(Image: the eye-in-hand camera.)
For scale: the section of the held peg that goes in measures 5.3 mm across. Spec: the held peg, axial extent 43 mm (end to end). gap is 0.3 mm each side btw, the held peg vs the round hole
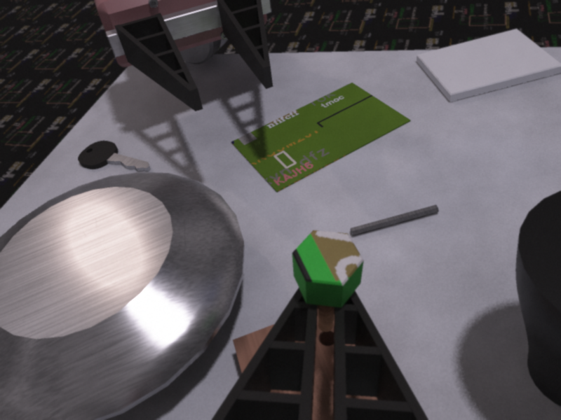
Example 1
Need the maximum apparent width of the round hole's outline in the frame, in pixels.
17 px
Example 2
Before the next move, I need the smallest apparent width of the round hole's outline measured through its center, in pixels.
15 px
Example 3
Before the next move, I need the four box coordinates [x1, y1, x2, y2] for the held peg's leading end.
[320, 320, 331, 330]
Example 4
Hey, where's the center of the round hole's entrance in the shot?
[327, 337]
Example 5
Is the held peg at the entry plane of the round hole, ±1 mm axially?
no
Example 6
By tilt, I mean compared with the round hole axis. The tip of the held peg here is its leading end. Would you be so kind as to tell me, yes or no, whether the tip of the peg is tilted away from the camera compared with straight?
Yes
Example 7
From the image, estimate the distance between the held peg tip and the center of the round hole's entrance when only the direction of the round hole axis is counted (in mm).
8 mm
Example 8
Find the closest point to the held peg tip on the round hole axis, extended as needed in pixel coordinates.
[325, 325]
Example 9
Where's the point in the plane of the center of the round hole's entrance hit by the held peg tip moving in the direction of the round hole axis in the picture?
[328, 337]
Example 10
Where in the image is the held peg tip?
[325, 325]
